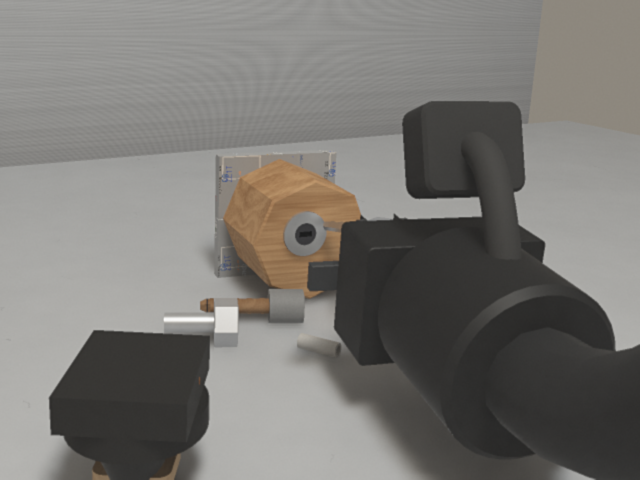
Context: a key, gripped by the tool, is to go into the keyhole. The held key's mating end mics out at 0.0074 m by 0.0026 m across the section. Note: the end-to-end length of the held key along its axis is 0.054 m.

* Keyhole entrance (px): [305, 234]
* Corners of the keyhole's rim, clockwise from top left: [299, 232], [312, 231], [311, 236], [299, 237]
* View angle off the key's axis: 37°
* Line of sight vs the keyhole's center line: 28°
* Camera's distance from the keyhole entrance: 50.3 cm
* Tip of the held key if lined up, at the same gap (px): [307, 235]
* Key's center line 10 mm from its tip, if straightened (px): [332, 229]
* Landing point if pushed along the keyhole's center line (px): [323, 222]
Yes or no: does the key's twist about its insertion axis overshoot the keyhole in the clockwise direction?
No
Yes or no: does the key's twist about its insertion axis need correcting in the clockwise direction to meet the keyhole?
Yes
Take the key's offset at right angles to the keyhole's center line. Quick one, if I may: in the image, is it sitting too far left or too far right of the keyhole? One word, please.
right
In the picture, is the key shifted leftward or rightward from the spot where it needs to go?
It's shifted rightward.
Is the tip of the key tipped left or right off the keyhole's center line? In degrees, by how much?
14° left
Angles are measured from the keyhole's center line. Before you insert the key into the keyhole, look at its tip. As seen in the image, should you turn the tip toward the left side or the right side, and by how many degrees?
The right side, 14 degrees
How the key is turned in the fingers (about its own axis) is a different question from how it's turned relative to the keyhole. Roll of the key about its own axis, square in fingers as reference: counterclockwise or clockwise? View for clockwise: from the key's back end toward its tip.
Counterclockwise
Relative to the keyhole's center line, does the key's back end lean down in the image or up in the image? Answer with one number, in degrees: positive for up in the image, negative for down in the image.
9
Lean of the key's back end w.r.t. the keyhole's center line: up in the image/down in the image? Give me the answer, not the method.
Up
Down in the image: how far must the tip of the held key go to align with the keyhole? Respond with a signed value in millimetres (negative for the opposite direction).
6
